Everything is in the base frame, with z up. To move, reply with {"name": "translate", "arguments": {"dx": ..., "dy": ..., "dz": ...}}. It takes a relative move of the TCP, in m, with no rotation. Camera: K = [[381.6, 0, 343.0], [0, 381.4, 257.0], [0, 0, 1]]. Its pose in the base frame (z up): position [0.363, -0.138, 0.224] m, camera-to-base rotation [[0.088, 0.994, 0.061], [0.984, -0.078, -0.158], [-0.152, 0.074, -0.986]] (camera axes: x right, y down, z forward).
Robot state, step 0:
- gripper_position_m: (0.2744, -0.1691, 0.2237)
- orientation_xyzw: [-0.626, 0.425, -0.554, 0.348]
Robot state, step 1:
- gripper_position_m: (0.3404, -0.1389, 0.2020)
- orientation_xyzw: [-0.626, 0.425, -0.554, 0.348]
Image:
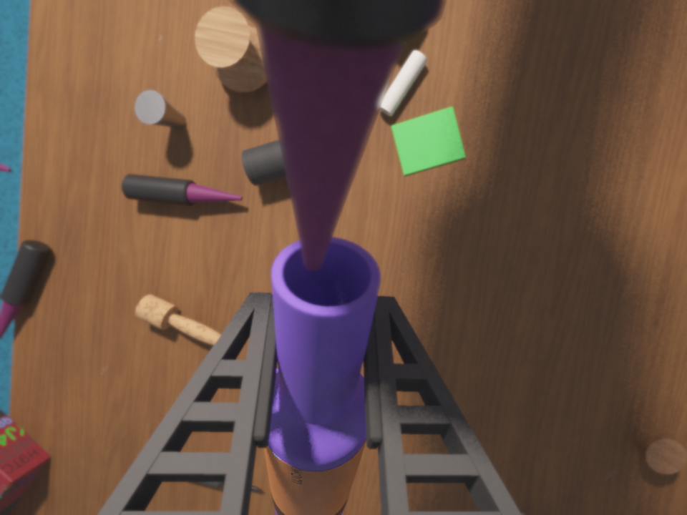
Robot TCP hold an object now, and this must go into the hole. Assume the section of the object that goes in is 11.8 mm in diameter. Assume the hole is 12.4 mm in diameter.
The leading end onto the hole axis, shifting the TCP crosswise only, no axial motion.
{"name": "translate", "arguments": {"dx": 0.0007, "dy": 0.0020, "dz": 0.0000}}
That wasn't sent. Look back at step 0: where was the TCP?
(0.2744, -0.1691, 0.2237)
